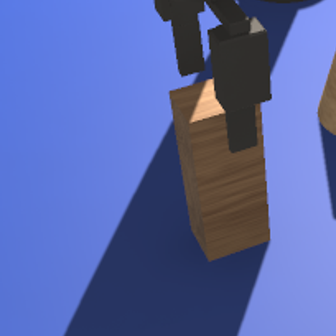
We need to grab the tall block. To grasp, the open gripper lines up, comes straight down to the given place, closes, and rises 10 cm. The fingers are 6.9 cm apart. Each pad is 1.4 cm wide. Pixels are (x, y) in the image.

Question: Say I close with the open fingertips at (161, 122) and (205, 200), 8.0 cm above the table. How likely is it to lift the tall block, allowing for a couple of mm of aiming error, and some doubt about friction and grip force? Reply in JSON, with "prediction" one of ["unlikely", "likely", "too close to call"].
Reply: {"prediction": "too close to call"}
